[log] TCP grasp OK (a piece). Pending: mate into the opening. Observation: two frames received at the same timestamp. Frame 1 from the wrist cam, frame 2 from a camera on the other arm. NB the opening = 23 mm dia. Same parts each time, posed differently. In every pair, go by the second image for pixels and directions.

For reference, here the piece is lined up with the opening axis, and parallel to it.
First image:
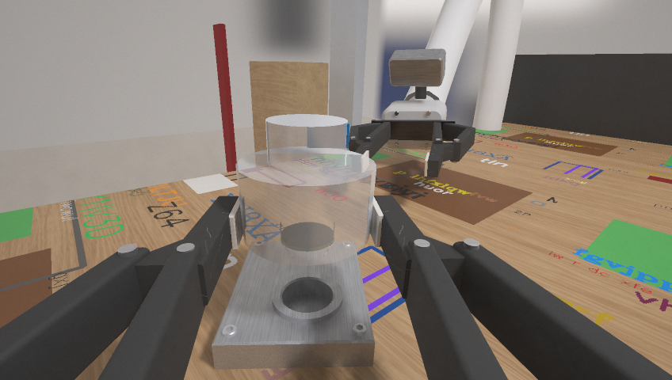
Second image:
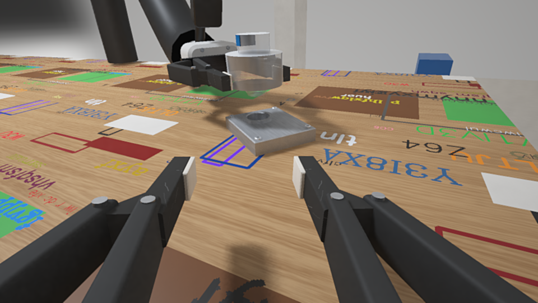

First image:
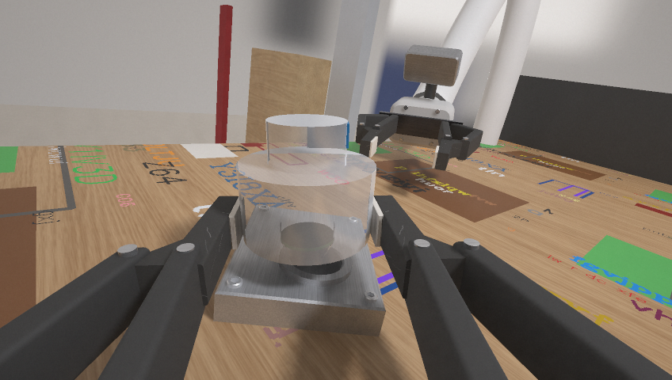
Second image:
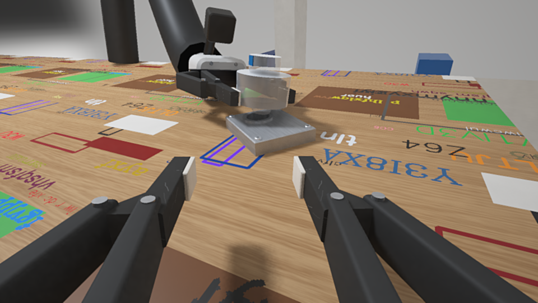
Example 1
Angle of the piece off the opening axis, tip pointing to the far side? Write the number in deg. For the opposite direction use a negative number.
-3.2

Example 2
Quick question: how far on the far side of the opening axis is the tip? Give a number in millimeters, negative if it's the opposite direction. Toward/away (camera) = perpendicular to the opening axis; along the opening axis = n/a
2

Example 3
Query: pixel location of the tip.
(261, 112)

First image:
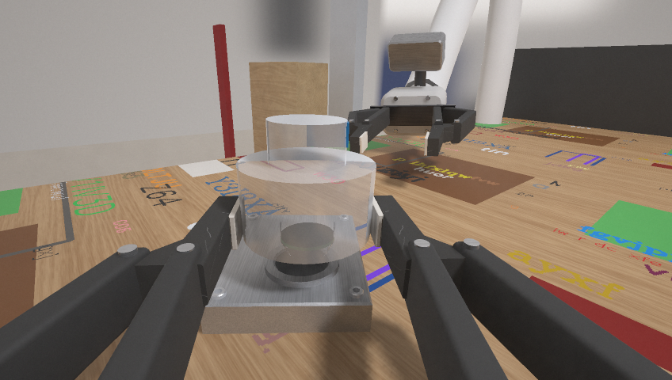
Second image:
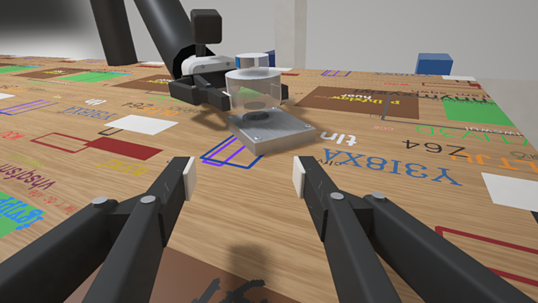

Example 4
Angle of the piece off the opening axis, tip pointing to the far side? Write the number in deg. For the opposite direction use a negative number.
0.5

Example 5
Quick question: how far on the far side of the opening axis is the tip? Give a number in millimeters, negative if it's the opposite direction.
-1

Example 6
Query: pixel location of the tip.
(255, 112)

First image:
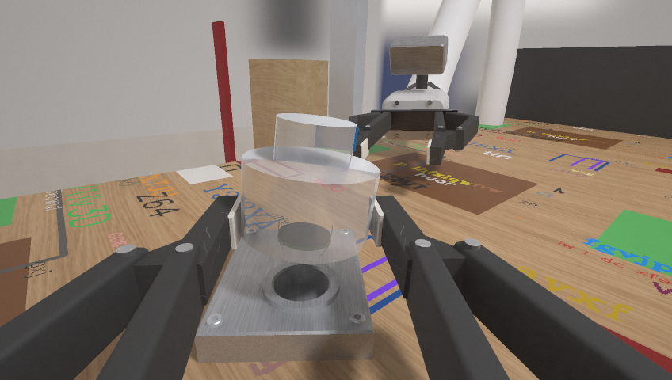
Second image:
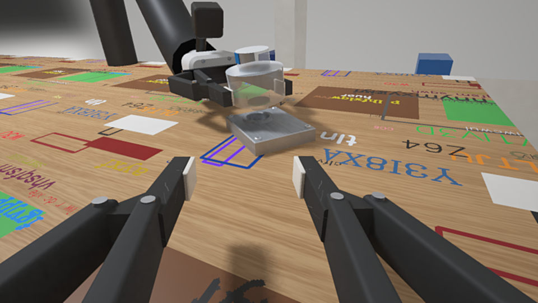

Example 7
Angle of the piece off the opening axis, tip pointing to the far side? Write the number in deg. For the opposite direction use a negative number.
4.1

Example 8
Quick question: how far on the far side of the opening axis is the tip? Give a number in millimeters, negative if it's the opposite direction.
-6

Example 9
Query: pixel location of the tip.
(259, 107)
